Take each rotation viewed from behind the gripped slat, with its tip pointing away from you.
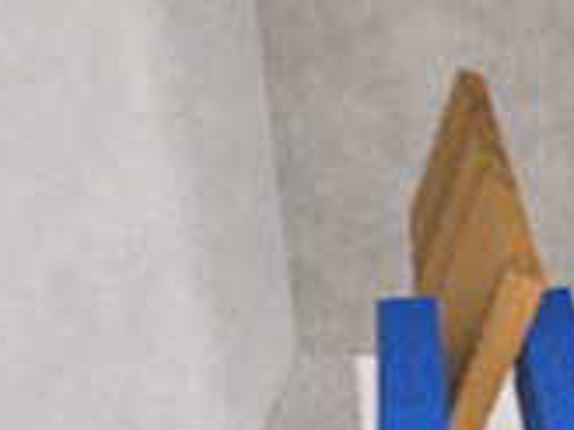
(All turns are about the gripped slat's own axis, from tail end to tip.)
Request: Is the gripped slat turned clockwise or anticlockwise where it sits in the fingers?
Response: clockwise
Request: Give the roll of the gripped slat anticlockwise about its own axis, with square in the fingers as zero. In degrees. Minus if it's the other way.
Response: -20
